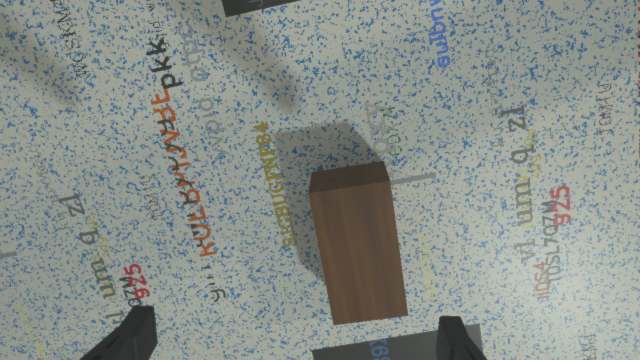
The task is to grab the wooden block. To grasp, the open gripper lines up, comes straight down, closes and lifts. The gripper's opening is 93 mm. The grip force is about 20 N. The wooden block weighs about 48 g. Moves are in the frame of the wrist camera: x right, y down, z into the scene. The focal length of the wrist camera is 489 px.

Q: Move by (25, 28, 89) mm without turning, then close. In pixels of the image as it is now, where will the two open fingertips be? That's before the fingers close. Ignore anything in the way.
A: (261, 327) and (443, 333)

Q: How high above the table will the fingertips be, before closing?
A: 21 mm

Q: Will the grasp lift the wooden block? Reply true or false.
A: false
